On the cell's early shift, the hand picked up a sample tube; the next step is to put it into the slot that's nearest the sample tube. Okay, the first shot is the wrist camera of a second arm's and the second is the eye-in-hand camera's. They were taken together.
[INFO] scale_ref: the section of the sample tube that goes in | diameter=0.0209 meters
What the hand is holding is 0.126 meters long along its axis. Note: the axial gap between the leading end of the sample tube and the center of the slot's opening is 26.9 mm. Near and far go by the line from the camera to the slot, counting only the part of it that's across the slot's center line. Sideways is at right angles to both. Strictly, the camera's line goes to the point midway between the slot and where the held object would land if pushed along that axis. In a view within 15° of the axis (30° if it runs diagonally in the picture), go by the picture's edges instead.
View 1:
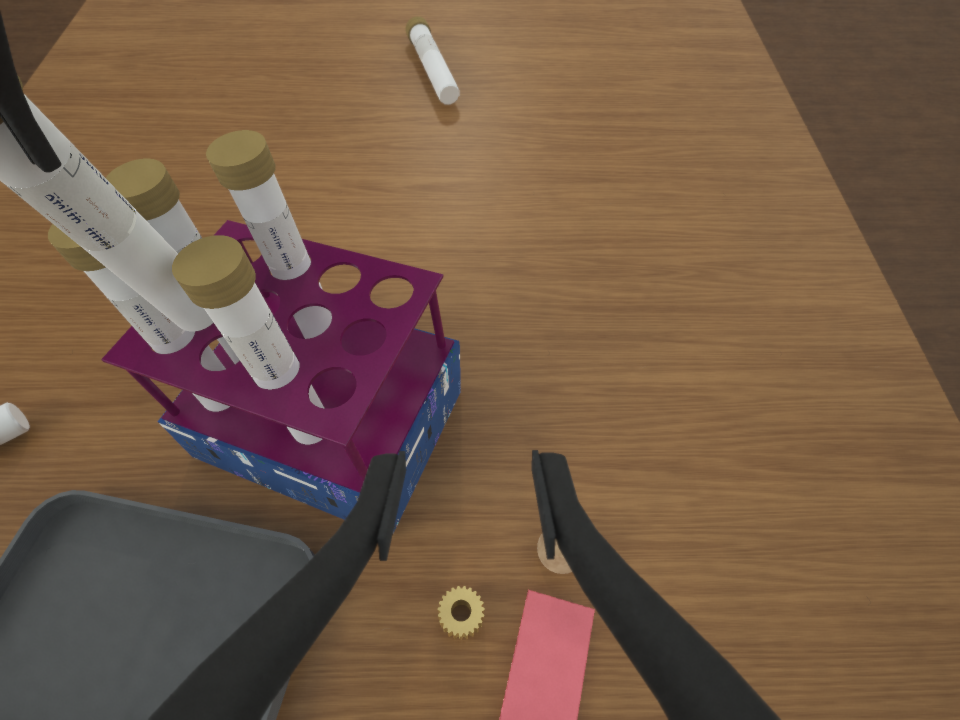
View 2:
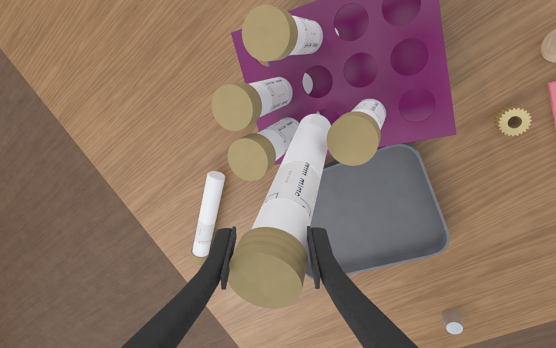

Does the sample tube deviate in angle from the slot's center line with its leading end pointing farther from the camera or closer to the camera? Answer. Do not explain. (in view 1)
Farther
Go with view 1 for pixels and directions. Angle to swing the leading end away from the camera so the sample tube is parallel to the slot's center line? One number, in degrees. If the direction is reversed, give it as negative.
-10
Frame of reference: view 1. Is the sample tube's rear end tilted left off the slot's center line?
Yes
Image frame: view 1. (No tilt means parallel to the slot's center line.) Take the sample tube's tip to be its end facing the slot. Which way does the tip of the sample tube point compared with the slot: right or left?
Right
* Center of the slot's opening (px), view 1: (222, 351)
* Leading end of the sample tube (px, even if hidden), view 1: (198, 310)
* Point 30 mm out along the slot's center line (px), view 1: (192, 310)
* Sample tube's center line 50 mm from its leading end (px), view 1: (127, 245)
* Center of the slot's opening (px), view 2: (326, 124)
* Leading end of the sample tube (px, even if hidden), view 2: (315, 129)
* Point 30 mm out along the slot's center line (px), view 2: (315, 133)
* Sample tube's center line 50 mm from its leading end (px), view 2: (302, 167)
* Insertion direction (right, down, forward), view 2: [0.36, -0.33, 0.87]
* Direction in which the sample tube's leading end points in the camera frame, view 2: [0.22, -0.50, 0.84]
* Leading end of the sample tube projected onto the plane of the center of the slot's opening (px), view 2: (325, 120)
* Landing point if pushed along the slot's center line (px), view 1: (224, 347)
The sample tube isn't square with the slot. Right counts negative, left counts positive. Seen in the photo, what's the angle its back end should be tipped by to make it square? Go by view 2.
8°
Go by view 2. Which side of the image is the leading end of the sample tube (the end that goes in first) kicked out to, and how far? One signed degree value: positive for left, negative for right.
8°
